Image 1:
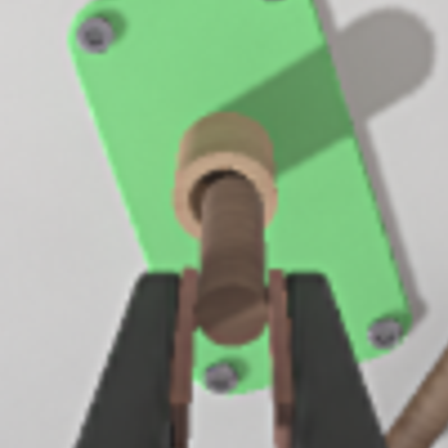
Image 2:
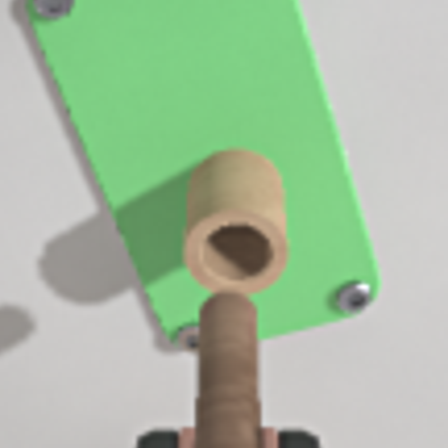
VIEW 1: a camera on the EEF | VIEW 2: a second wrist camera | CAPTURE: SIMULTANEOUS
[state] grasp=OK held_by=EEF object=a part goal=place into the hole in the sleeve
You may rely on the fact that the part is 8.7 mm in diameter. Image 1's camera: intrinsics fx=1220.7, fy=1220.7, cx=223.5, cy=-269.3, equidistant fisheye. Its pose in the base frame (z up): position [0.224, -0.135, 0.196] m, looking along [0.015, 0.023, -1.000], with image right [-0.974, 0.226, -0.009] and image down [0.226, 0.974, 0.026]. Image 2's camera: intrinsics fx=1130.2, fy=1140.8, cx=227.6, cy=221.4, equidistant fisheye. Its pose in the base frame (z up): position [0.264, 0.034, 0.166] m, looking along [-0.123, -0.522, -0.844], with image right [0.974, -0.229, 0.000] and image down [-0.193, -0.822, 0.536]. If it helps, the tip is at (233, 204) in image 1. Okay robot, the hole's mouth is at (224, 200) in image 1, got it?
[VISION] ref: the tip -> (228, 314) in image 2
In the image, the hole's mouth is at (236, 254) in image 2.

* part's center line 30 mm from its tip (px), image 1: (232, 300)
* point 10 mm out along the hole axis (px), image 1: (224, 227)
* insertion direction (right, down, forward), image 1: [0.01, -0.03, 1.00]
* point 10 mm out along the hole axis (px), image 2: (236, 292)
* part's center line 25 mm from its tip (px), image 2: (228, 429)
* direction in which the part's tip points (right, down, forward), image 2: [0.00, -0.54, 0.84]
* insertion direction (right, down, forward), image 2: [0.00, -0.54, 0.84]
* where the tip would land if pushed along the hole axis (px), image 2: (228, 274)
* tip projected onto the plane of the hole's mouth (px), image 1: (233, 177)
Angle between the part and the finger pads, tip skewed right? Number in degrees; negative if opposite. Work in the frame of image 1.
0
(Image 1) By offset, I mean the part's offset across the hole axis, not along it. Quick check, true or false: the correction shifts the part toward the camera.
False
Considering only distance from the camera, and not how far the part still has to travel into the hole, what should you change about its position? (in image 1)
Move it farther from the camera
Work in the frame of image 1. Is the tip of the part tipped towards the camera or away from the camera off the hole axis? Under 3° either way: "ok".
ok
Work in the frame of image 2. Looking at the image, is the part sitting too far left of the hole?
Yes
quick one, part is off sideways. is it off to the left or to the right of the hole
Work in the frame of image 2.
to the left
